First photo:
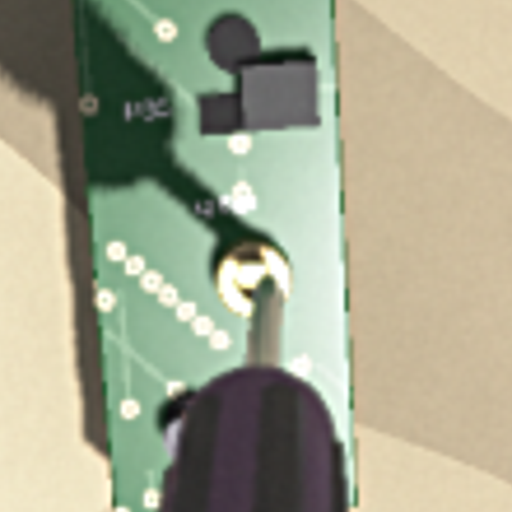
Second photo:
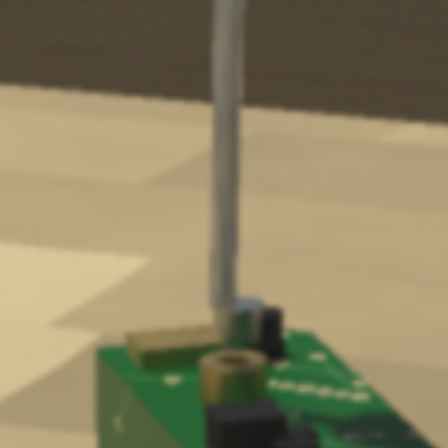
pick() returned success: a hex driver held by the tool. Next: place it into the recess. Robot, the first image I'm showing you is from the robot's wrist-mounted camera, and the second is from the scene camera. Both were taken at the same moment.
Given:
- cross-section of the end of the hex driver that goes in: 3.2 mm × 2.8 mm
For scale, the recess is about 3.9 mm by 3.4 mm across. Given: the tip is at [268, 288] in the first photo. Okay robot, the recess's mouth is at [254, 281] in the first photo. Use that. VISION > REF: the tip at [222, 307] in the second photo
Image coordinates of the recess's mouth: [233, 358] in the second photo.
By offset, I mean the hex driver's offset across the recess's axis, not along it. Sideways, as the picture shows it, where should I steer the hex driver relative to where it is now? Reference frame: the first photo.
Further left
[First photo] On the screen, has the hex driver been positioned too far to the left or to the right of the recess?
It has been positioned too far to the right.
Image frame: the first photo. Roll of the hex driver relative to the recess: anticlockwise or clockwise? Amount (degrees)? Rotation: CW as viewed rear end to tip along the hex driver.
Can't tell exactly from this view: probably between 17 degrees clockwise and 18 degrees anticlockwise. I'd look again from closer, or from another side.
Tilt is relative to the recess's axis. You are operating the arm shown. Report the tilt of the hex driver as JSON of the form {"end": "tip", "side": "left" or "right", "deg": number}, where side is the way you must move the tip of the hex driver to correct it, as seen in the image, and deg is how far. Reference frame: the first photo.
{"end": "tip", "side": "left", "deg": 2}
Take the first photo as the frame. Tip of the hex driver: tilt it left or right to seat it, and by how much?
Left by 2°
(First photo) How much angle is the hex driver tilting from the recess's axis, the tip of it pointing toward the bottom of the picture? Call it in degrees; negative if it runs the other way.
-1
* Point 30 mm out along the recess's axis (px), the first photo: [261, 348]
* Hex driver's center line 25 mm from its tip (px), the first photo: [263, 349]
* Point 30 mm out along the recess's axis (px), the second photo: [229, 95]
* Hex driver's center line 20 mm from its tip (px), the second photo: [226, 129]
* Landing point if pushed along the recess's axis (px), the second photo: [223, 361]
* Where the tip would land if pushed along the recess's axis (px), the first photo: [266, 275]
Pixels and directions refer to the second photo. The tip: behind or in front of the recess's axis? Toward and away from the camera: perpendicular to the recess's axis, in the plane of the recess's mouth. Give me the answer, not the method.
In front
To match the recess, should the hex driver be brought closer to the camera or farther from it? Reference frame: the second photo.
Farther
